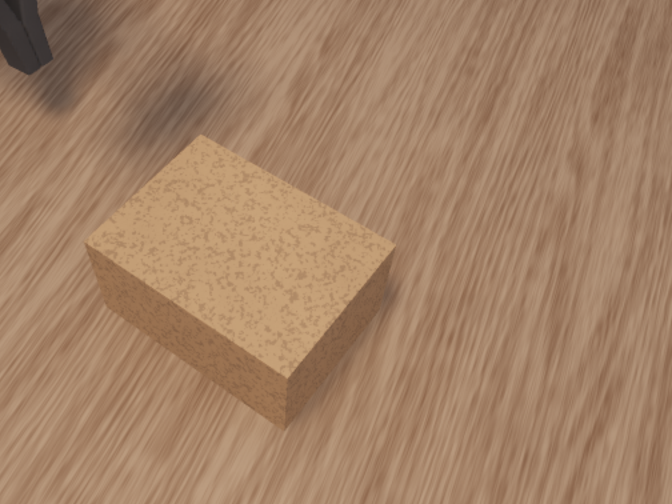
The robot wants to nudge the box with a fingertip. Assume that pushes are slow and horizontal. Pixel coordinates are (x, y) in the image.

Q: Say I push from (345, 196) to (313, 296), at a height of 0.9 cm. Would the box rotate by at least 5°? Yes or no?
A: Yes
